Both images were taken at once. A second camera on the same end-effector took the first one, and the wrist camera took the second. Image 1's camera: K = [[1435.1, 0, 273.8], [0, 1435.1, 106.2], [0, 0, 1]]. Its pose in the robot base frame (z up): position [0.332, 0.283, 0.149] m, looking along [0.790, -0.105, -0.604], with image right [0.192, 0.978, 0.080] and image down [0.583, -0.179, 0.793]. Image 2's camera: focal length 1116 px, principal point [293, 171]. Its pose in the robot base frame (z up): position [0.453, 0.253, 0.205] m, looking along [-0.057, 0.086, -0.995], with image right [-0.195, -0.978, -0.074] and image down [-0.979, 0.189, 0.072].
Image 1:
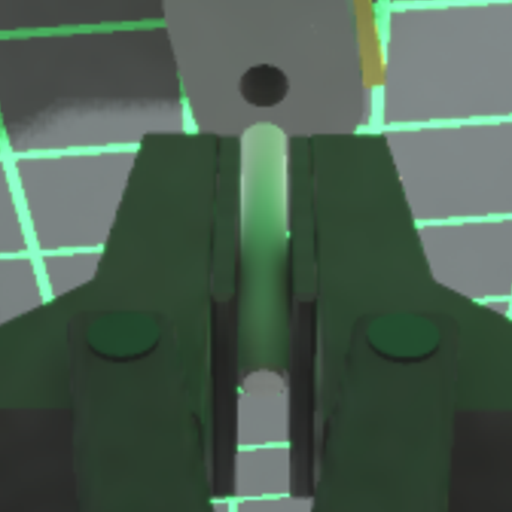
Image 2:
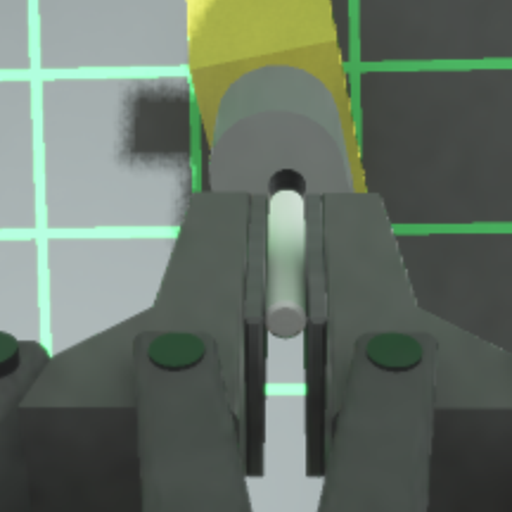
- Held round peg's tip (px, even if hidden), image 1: [263, 137]
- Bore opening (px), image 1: [263, 86]
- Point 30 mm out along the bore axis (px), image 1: [263, 274]
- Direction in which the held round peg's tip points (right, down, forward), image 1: [-0.01, -0.60, 0.80]
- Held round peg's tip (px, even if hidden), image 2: [286, 204]
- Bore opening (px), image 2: [287, 186]
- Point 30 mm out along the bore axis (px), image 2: [286, 312]
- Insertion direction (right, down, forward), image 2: [0.00, -0.43, 0.90]
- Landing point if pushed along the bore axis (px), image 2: [287, 177]
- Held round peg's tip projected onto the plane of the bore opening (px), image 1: [263, 96]
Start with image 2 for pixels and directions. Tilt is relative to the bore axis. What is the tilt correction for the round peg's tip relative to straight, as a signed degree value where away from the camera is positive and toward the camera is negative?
-5°
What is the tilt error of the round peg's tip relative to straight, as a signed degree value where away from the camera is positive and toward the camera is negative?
+5°
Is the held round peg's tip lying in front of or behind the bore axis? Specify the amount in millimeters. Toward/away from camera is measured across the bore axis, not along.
1 mm in front
